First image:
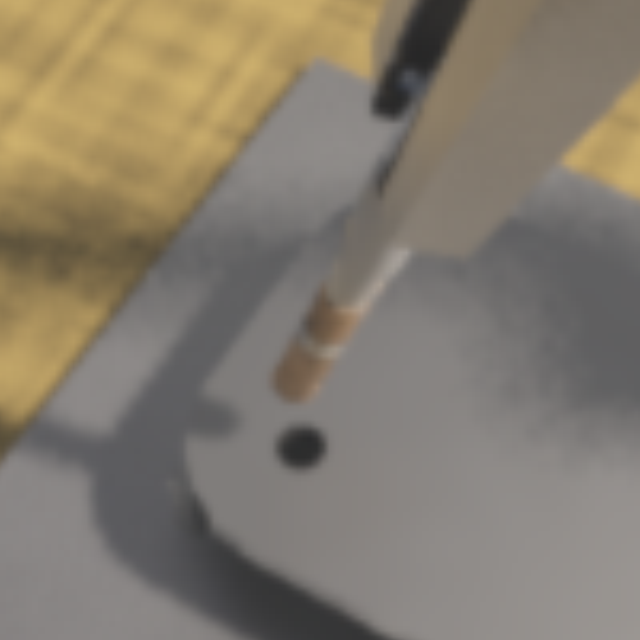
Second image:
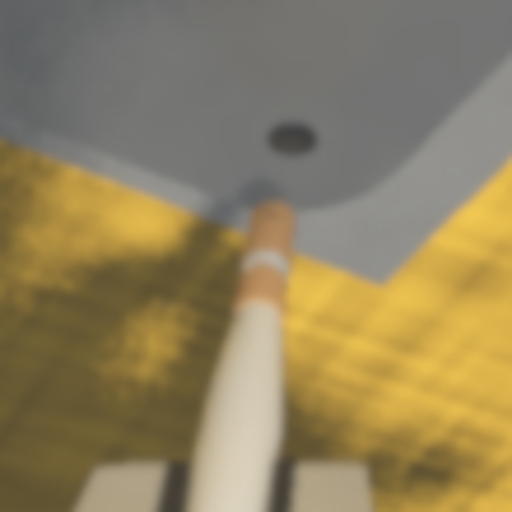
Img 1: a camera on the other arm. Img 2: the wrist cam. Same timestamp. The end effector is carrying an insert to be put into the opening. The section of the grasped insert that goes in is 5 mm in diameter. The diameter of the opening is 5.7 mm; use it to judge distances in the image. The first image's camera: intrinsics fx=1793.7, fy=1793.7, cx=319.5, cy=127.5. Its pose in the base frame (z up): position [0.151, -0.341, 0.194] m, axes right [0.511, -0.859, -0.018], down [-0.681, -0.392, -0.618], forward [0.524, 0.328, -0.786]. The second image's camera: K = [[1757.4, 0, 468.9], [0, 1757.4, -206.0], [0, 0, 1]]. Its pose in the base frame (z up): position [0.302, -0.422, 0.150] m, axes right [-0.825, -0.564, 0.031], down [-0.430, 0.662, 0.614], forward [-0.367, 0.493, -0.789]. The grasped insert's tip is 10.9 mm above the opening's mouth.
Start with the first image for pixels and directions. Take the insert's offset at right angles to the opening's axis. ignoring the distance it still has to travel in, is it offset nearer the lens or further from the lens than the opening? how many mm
further from the lens, 1.5 mm
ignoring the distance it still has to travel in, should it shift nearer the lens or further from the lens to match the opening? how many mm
nearer the lens, 1.5 mm
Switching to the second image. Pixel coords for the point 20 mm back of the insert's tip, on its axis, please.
[255, 335]
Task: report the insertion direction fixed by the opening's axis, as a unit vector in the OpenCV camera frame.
[-0.03, -0.61, 0.79]
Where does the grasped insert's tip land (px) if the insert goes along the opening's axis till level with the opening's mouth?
[278, 142]
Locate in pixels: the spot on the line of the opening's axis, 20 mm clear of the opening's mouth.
[282, 288]
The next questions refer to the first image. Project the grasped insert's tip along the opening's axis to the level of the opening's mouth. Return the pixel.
[296, 434]
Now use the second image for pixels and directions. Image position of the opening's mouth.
[292, 139]
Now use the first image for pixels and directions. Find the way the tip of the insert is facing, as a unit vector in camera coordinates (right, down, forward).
[-0.31, 0.61, 0.73]
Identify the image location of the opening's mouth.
[300, 447]
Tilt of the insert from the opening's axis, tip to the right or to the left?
Left
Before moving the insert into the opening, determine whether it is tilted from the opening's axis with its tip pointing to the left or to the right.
Left
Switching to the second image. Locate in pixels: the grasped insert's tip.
[273, 220]
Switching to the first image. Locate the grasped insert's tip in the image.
[293, 384]
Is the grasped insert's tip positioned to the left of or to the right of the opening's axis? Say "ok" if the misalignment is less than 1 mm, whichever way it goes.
ok
